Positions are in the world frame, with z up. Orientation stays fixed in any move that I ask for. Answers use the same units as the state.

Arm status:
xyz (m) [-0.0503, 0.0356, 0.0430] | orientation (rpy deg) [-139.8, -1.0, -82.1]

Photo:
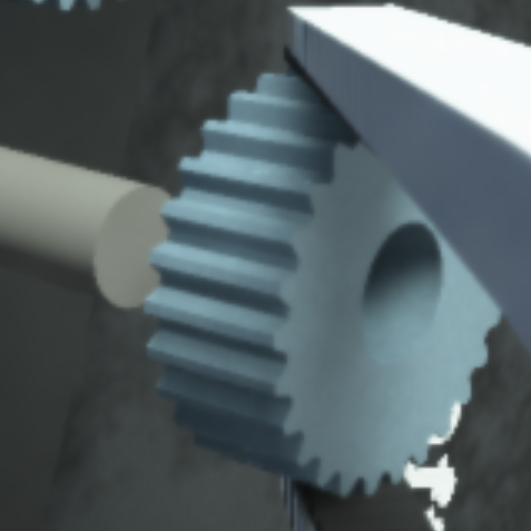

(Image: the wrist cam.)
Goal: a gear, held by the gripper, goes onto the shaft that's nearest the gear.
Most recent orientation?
[-139.8, -1.0, -82.1]
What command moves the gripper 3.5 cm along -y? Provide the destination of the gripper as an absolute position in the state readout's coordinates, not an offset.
[-0.0503, 0.0006, 0.0430]
